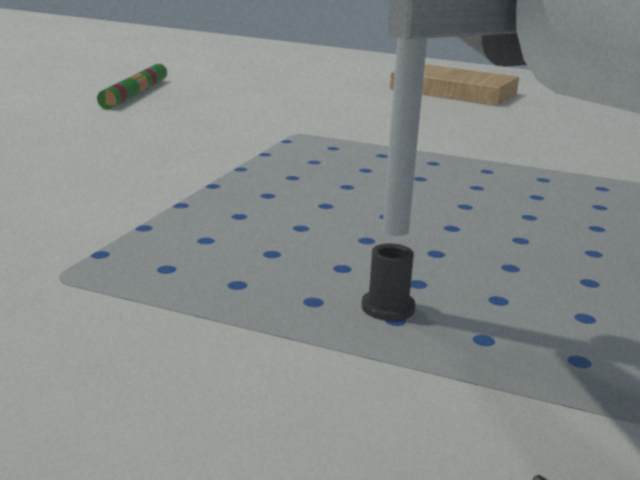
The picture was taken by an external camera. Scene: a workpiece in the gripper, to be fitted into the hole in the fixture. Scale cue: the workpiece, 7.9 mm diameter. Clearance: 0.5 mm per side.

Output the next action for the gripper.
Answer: It's lined up and straight, so push it straight in.
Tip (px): (395, 230)
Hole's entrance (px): (392, 251)
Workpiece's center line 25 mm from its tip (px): (402, 149)
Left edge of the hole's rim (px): (378, 250)
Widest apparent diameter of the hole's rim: 29 px
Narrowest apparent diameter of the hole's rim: 12 px
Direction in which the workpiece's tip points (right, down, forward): [-0.04, 0.92, 0.40]
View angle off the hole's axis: 66 degrees
